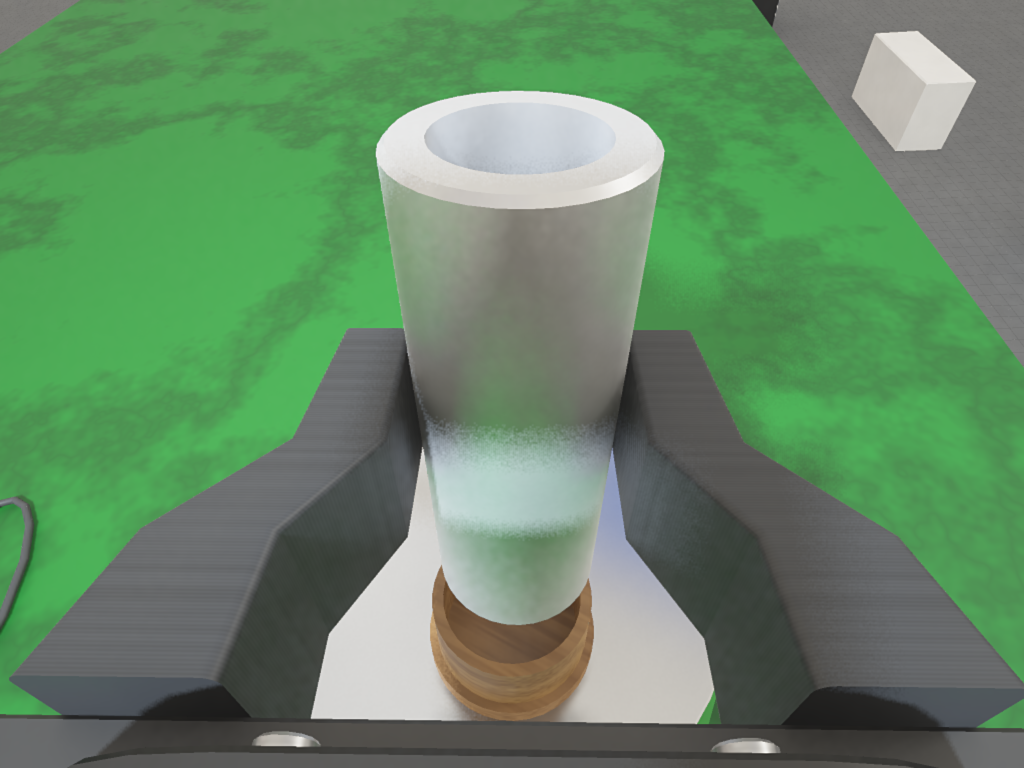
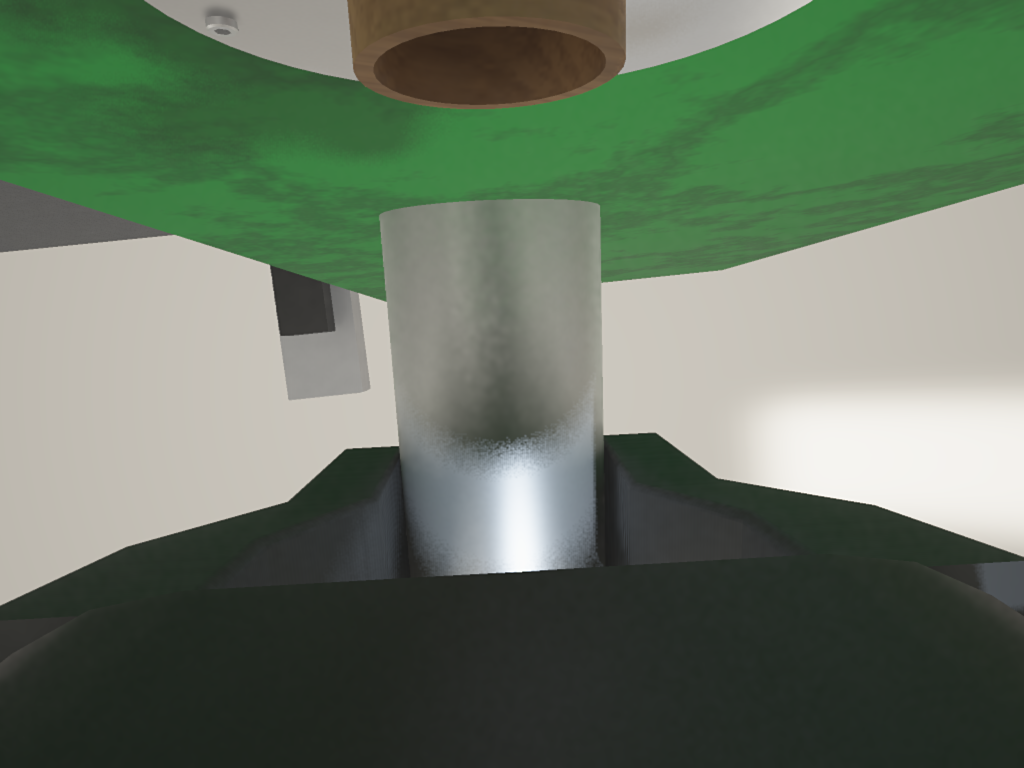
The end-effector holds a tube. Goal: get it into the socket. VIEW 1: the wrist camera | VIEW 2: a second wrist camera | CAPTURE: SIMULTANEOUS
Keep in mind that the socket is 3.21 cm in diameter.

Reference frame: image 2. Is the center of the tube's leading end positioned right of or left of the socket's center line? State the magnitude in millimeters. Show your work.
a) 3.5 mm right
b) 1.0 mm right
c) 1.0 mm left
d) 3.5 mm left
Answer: Leading end at (490, 212), socket at (490, 73)
Gap along the axis ≈ 18.9 mm
Pushed straight in, it lands at (483, 72)
Its miss has a component of 6.9 px left
Scale that way ≈ 7.14 px/mm
Offset = 6.9 / 7.14 = 1.0 mm
Final answer: c
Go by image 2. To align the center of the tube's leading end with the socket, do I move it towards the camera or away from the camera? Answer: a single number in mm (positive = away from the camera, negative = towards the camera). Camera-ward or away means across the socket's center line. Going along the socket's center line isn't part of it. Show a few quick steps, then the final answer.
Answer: Image 2: leading end at (490, 212), socket at (490, 73)
Image 1: leading end at (516, 551), socket at (511, 593)
Let g be the gap along the axis, d the offset away from image 2's camera, and s the offset to the right in image 2
s ≈ -1.0 mm
In image 2 it looks 18.0 mm out along the axis: 0.96 g + 0.29 d = 18.0
In image 1 it looks 8.4 mm out along the axis: 0.46 g + 0.89 d + 0.01 s = 8.4
Solving: g = 18.8 mm, d = -0.3 mm
Final answer: 0.3
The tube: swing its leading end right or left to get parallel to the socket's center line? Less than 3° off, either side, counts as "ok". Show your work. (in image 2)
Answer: Leading end at (490, 212)
50 mm back along its center line: (506, 531)
If it were straight, that would be at (505, 531)
The difference has a component of 0.6 px right
At about 6.16 px/mm, that's 0.6 / 6.16 = 0.1 mm
Its tail end leans asin(0.1 / 50) = 0° that way
Final answer: ok
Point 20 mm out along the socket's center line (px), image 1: (512, 547)
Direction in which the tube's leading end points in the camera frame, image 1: [0.00, 0.73, 0.68]
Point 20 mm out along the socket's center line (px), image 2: (497, 220)
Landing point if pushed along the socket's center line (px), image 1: (516, 594)
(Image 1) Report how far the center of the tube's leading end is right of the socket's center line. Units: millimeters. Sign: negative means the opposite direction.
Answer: 1.0
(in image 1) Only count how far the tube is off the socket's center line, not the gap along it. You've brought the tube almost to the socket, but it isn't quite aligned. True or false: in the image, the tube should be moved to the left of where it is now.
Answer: True
